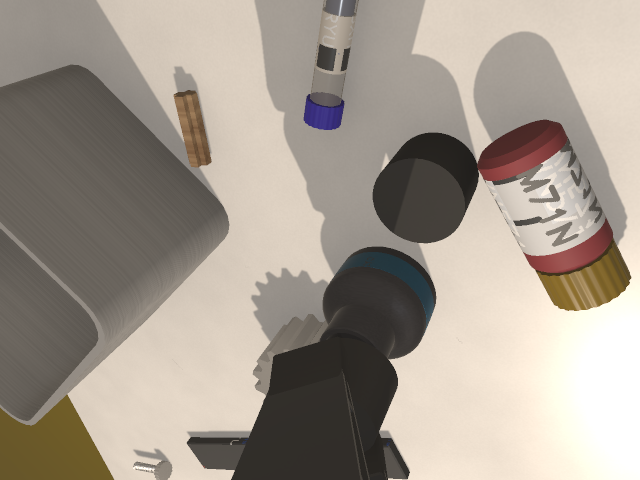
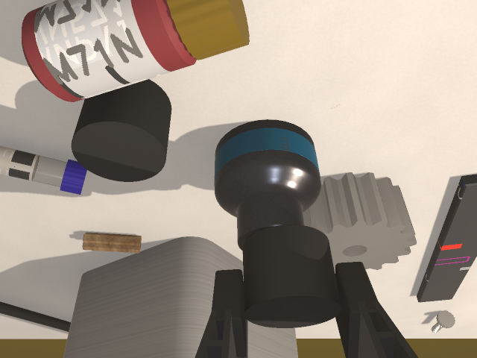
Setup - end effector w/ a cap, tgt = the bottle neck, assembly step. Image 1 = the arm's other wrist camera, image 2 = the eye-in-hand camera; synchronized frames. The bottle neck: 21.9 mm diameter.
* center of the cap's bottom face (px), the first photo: (357, 370)
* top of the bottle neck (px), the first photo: (350, 355)
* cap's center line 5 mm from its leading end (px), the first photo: (351, 381)
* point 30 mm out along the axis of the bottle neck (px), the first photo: (310, 427)
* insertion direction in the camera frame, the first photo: [0.41, -0.50, 0.76]
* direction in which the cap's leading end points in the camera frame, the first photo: [0.41, -0.50, 0.76]
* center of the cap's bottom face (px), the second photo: (285, 246)
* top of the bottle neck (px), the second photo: (272, 243)
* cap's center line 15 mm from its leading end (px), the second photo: (290, 293)
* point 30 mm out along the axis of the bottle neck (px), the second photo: (280, 341)
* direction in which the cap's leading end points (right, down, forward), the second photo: [-0.02, -0.80, 0.60]
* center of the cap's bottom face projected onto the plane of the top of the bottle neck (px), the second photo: (284, 238)
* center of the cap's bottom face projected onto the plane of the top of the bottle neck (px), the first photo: (360, 365)
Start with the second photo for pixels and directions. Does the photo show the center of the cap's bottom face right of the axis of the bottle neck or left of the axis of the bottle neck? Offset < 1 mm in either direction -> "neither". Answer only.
right
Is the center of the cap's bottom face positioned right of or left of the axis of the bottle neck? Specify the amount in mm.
4.1 mm right
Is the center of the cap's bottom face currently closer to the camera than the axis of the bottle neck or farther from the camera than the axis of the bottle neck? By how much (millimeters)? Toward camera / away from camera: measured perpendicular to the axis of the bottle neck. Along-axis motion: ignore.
2.2 mm closer
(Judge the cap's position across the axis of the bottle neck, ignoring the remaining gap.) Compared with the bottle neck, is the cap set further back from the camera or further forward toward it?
Further forward
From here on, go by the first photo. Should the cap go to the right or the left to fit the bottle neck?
It should go to the left.
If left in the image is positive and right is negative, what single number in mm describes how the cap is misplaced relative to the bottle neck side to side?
-4.4 mm
